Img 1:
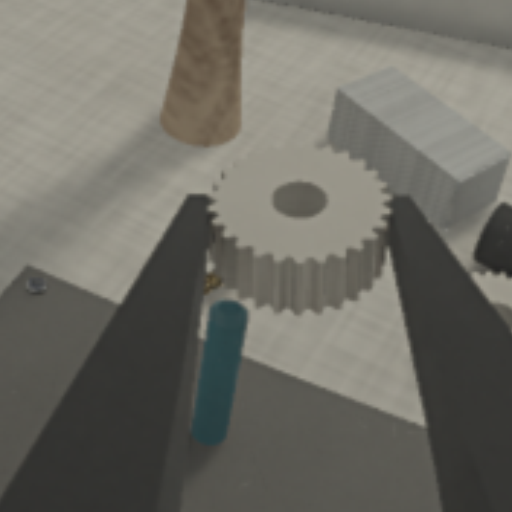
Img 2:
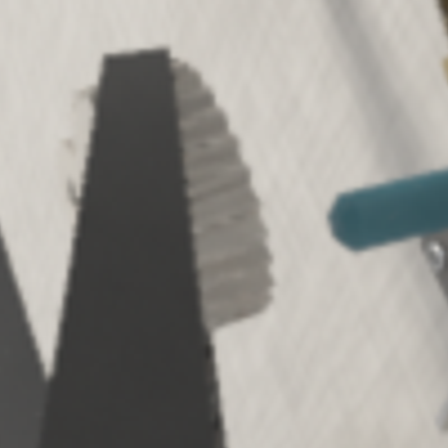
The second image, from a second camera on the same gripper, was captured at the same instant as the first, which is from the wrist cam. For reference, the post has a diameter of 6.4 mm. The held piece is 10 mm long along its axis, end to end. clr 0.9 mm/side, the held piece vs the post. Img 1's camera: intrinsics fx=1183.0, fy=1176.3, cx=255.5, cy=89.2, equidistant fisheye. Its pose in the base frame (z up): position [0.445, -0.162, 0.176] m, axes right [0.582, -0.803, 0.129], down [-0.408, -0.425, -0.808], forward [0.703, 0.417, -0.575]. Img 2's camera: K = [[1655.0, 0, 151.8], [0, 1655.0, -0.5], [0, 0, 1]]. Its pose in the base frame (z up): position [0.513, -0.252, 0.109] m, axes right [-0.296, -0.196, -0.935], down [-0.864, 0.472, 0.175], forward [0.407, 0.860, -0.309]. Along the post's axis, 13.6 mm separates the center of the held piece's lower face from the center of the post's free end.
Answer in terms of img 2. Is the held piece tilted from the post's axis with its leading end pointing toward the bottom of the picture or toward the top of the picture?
Up
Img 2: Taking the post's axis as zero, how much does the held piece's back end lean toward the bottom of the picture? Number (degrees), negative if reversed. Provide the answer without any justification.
6.2
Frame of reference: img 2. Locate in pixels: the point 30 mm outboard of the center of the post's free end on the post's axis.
(60, 291)
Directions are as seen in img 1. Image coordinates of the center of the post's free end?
(230, 307)
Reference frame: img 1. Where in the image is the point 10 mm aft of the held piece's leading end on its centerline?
(299, 202)
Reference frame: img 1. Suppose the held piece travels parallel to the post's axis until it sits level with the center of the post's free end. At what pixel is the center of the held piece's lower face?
(284, 313)
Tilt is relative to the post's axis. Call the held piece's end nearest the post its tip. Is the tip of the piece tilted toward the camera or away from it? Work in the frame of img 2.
toward
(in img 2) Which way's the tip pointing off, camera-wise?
Toward the camera.
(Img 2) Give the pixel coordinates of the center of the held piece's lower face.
(216, 184)
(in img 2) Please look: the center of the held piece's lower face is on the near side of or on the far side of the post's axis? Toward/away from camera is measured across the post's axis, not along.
Near side
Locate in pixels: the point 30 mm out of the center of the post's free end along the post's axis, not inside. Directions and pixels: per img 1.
(254, 160)
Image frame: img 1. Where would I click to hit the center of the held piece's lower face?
(298, 251)
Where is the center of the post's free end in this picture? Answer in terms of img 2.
(335, 225)
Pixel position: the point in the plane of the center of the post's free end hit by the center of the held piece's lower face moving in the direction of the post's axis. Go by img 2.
(339, 156)
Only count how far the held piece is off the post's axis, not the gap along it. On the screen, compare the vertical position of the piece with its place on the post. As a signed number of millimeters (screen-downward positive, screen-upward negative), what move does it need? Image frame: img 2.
+7 mm
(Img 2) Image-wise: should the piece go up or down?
Down
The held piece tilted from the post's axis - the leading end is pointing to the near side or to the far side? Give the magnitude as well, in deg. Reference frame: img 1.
Far side, 1.5°
